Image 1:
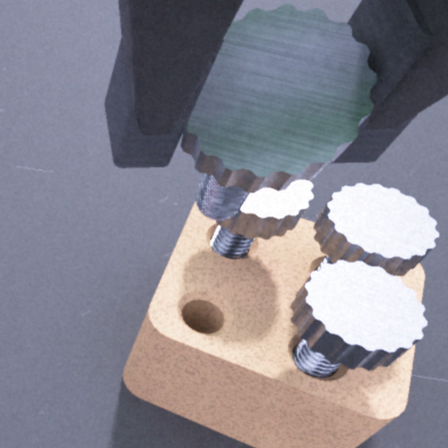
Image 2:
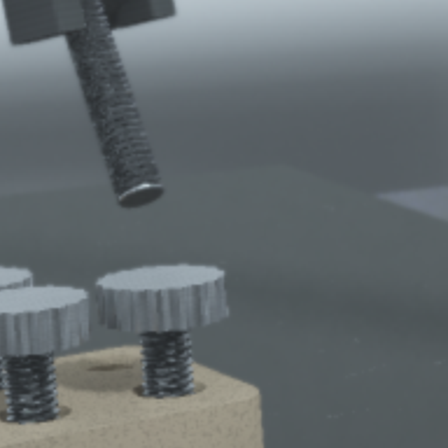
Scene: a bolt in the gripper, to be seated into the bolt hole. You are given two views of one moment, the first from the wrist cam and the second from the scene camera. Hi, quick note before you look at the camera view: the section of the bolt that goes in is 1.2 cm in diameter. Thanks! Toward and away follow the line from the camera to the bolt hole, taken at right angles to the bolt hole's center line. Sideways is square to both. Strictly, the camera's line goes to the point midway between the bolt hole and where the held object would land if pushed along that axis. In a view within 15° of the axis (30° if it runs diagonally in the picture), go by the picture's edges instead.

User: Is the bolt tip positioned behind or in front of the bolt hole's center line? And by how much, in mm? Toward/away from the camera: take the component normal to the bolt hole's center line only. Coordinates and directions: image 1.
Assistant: 4.0 mm behind
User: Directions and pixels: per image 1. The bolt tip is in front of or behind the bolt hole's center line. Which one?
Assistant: behind
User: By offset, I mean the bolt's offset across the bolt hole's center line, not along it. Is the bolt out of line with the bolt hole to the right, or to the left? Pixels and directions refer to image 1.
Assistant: left
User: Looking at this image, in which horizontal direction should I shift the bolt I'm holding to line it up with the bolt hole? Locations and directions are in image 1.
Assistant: To the right.
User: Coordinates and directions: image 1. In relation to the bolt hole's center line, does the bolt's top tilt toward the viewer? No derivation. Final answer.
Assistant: yes
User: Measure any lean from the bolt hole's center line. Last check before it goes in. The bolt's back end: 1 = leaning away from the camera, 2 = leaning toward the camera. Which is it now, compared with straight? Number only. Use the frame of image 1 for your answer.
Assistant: 2
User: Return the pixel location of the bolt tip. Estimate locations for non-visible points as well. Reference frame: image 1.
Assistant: (219, 198)
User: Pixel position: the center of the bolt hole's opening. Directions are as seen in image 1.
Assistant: (204, 312)
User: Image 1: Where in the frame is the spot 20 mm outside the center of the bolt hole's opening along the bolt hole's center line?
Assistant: (227, 271)
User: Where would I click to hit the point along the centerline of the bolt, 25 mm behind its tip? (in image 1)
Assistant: (234, 167)
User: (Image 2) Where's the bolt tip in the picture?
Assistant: (141, 197)
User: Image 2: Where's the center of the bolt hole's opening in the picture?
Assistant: (108, 362)
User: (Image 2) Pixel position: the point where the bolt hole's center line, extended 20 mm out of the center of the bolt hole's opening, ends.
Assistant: (102, 282)
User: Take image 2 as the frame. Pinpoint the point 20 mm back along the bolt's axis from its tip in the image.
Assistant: (117, 124)
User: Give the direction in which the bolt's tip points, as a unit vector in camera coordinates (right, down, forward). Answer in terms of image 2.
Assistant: [0.26, 0.90, -0.36]
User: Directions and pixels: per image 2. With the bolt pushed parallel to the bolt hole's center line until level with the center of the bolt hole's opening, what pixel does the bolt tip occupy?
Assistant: (154, 359)
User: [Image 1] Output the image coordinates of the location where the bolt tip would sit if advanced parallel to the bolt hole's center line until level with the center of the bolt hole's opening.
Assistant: (177, 290)
